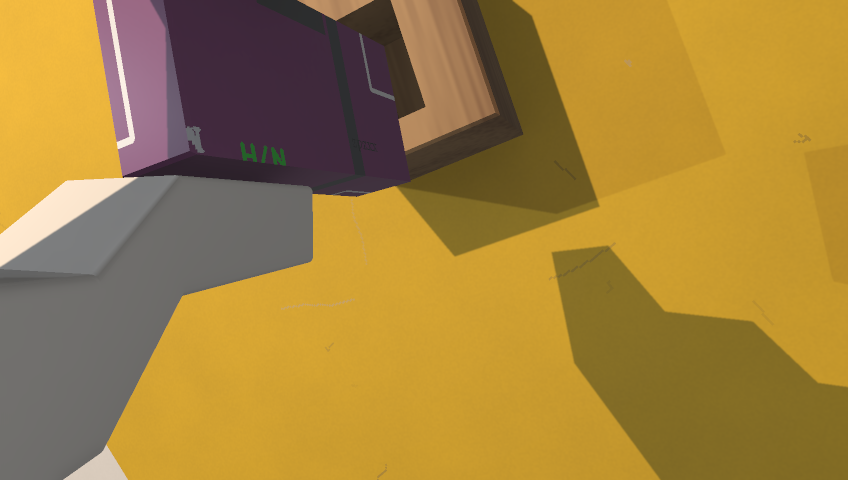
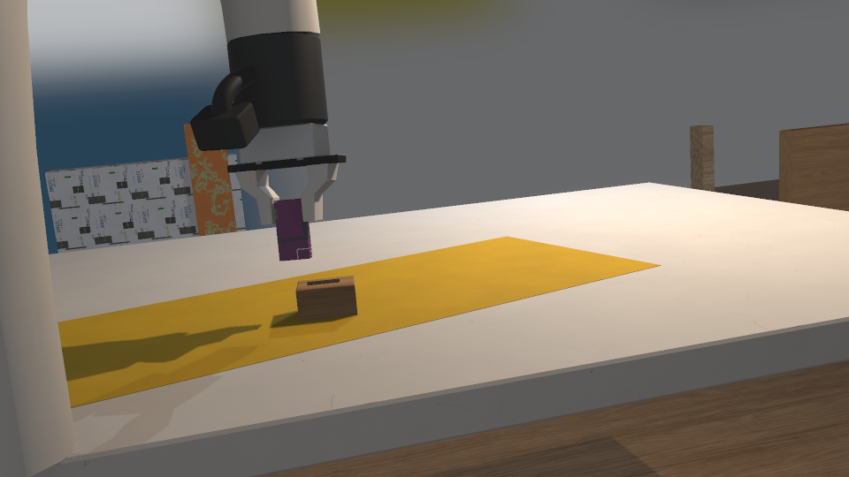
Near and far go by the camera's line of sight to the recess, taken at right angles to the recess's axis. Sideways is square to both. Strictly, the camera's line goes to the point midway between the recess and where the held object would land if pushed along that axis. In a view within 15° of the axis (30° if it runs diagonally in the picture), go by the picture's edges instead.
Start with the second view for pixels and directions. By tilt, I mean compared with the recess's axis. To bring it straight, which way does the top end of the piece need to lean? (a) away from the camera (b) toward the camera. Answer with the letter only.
b
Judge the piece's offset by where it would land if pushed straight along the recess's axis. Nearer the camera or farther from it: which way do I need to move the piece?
Farther from it.
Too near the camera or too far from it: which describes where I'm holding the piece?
Too near the camera.
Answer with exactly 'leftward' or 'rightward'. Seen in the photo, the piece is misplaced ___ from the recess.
leftward
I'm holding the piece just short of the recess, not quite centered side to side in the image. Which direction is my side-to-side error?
Leftward.
